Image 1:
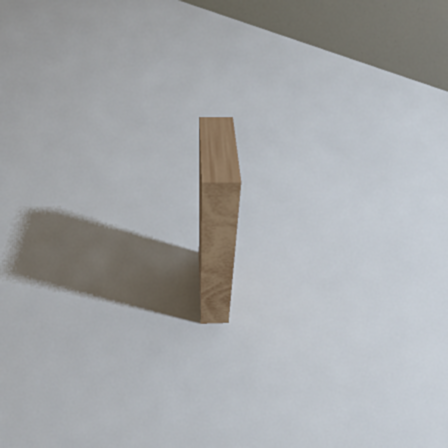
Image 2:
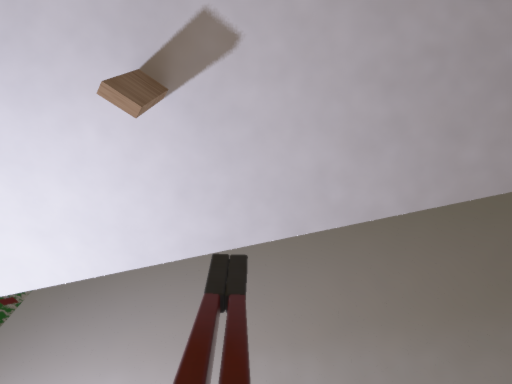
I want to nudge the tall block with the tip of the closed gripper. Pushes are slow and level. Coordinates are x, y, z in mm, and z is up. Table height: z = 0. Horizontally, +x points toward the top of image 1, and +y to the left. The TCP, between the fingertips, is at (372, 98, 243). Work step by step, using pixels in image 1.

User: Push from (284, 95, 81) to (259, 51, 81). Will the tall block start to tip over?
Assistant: Center of mass: (215, 229)
Path: (123, 118) to (237, 163)
The push is 81 mm up, and the edge of the base is 7 mm past the center of mass.
Tipping takes table friction over about 0.1, and most tables have more.
Answer: Yes.
